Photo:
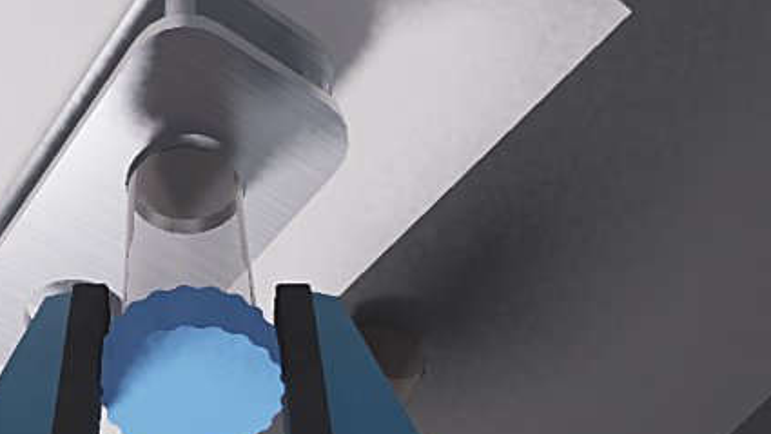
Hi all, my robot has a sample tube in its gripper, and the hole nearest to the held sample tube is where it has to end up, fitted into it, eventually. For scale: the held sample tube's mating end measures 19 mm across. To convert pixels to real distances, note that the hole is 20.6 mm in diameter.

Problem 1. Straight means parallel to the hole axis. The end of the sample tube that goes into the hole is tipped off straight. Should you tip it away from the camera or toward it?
toward
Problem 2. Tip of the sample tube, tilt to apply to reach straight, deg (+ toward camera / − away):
2°
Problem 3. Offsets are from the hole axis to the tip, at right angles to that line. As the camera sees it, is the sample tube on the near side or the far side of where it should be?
the near side
